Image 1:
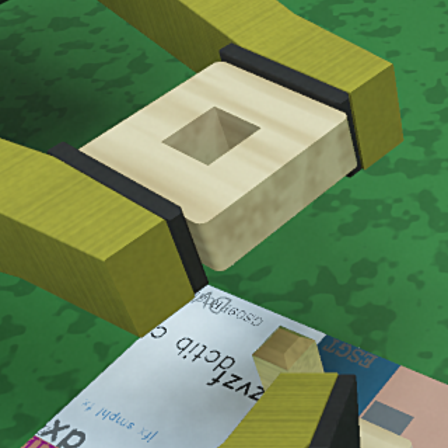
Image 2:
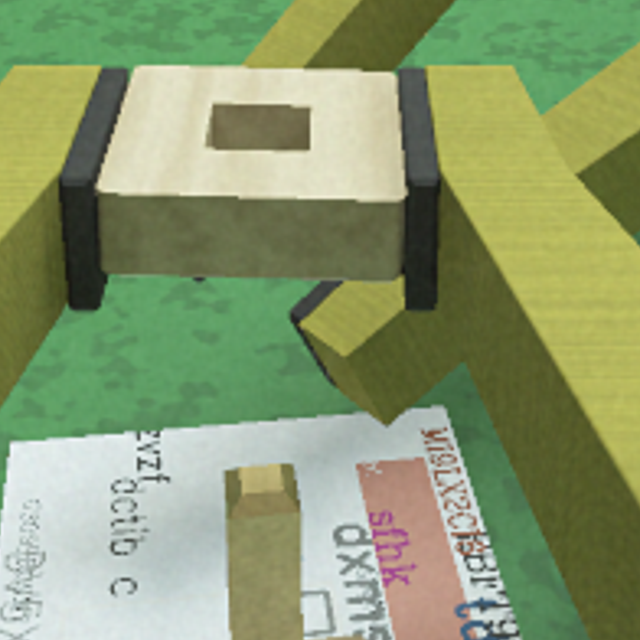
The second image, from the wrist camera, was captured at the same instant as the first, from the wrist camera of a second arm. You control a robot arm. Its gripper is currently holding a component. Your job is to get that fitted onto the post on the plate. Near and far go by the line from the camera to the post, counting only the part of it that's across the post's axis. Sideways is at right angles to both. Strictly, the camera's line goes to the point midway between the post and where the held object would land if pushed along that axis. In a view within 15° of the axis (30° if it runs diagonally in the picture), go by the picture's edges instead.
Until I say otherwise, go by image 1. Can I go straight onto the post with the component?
Not yet. Swing the component's back end 2° right, pivoting on its lower end. Twist it 8° counterclockwise, as seen from its back end. Then slide it straight on.

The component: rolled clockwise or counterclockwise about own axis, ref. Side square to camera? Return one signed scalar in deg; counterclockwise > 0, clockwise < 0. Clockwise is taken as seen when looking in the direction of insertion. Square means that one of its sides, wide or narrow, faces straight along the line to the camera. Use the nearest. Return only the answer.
30
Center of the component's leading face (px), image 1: (229, 183)
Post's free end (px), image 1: (281, 340)
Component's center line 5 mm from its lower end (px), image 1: (216, 149)
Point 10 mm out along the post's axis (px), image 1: (266, 290)
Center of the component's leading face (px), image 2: (258, 204)
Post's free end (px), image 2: (261, 478)
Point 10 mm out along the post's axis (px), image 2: (259, 384)
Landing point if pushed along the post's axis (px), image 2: (265, 481)
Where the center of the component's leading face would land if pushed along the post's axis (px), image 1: (278, 341)

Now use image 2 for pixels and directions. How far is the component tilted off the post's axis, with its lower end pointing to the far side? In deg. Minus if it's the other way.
1
